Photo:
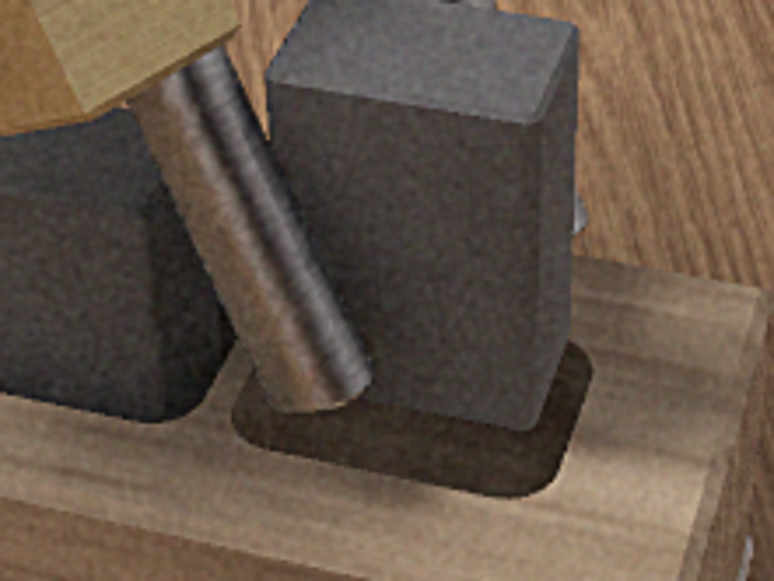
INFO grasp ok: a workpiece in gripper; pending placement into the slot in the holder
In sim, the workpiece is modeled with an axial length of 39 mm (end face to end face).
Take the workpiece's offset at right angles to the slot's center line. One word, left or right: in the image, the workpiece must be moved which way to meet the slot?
left

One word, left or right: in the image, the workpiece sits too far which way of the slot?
right

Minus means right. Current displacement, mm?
-2 mm

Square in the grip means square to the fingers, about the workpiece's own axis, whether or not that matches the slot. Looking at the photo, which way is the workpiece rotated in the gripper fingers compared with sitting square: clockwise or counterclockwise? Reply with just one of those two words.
counterclockwise

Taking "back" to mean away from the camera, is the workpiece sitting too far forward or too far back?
too far back
